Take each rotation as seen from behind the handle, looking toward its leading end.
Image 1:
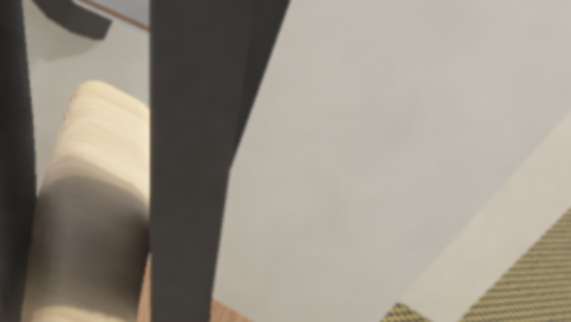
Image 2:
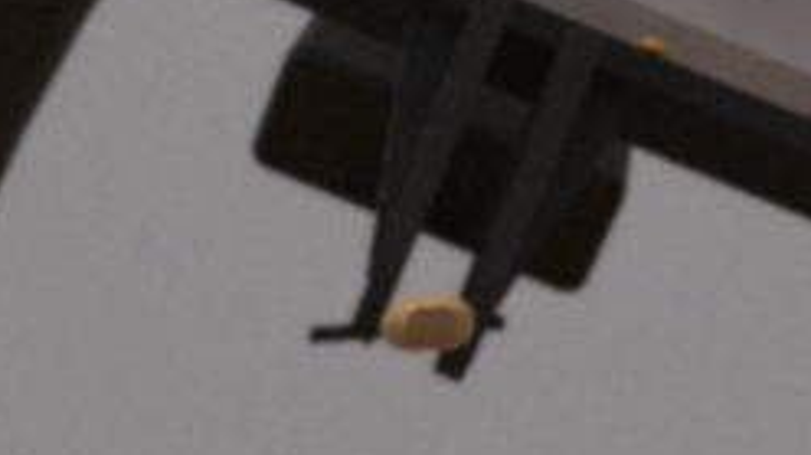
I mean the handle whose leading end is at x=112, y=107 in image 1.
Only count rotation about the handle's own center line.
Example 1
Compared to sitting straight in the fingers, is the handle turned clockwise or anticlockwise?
clockwise

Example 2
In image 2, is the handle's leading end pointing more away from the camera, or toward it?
toward
